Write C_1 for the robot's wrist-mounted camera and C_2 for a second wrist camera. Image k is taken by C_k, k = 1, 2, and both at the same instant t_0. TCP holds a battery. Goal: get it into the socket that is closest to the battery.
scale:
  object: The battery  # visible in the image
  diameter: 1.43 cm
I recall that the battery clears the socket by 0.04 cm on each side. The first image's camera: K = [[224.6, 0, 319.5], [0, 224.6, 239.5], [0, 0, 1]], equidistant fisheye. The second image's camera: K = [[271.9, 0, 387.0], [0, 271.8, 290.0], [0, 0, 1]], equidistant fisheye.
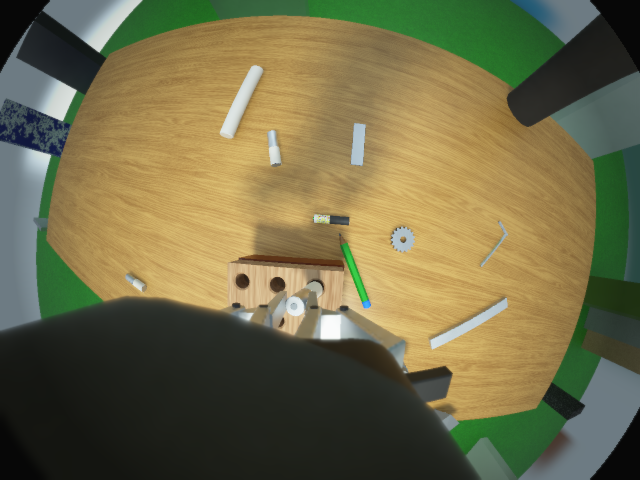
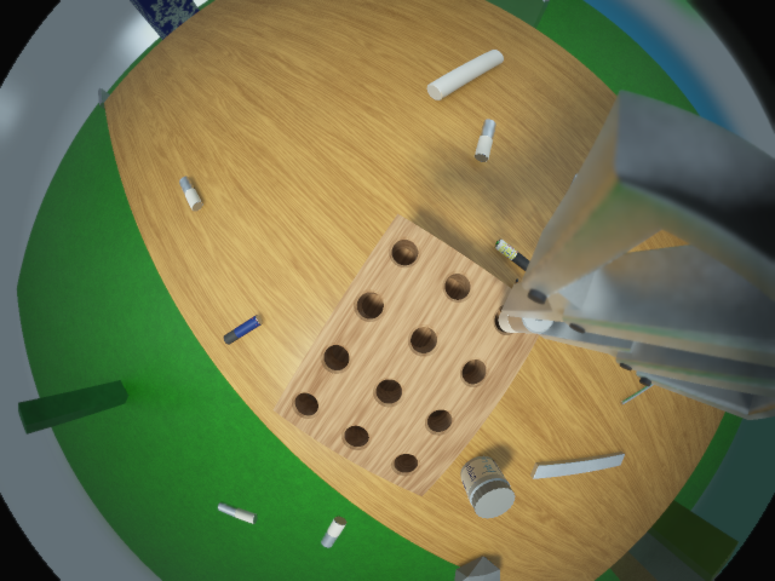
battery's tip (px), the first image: (315, 289)
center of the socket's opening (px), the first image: (315, 288)
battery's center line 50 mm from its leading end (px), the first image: (294, 306)
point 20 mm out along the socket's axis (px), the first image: (313, 293)
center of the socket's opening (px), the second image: (507, 319)
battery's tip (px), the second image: (510, 320)
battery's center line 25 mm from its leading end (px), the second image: (522, 318)
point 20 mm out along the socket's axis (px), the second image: (522, 321)
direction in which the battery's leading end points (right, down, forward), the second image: [0.21, 0.14, 0.97]
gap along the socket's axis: 5 mm
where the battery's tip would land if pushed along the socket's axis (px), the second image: (507, 319)
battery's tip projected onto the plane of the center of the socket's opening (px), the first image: (315, 288)
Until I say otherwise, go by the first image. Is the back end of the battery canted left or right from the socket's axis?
left
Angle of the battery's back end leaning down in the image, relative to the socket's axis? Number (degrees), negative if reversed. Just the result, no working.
1
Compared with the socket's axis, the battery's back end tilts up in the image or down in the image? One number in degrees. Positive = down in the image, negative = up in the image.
1
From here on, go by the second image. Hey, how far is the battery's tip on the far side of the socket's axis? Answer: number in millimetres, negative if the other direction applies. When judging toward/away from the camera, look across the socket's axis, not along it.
0
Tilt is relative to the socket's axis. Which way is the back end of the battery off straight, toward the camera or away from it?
Toward the camera, by 12°.
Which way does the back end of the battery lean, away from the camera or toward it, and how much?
Toward the camera, 12 degrees.
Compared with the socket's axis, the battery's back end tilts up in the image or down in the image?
up
